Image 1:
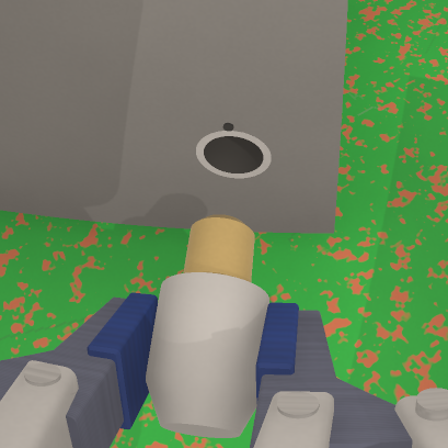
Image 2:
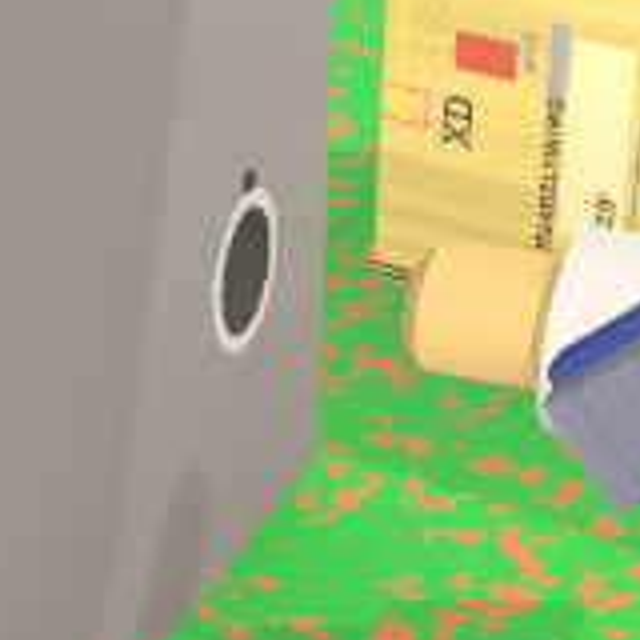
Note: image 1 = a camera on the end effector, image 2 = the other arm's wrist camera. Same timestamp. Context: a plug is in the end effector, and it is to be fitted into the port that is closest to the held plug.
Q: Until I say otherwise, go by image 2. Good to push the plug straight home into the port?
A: Yes. It's lined up and straight, so push it straight in.
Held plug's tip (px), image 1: (223, 226)
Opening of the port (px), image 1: (233, 155)
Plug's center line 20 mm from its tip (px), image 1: (211, 328)
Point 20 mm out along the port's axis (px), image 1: (221, 242)
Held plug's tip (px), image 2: (417, 301)
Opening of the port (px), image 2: (245, 271)
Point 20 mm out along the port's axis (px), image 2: (453, 308)
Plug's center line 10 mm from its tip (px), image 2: (524, 320)
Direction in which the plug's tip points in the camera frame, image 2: [-0.92, -0.22, 0.33]
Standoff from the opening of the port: 16.6 mm
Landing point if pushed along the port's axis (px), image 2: (245, 270)
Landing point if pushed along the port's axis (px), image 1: (233, 155)
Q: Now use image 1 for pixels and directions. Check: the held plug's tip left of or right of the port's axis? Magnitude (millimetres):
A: Left, 0.1 mm
